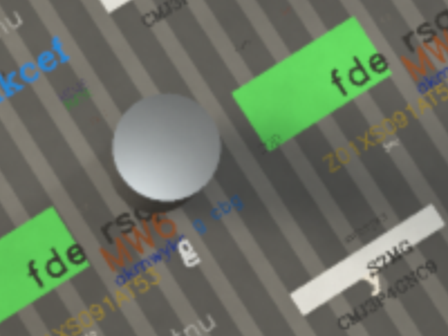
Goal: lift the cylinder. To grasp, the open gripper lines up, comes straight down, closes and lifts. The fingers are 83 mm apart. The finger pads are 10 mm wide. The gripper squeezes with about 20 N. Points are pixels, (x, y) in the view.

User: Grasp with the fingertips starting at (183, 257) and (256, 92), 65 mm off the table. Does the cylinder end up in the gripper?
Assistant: No
